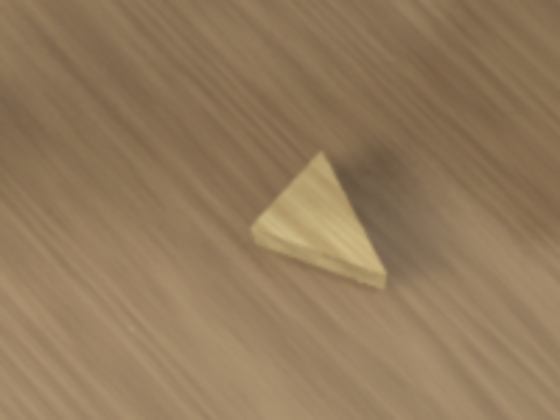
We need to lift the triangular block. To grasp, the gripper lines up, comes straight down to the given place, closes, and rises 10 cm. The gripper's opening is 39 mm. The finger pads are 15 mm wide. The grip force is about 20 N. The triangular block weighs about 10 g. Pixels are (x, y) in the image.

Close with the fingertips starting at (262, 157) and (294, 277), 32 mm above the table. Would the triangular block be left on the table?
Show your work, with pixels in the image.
Way in: clear.
Between the pads: nothing. They close 7 mm short of it.
Answer: Yes
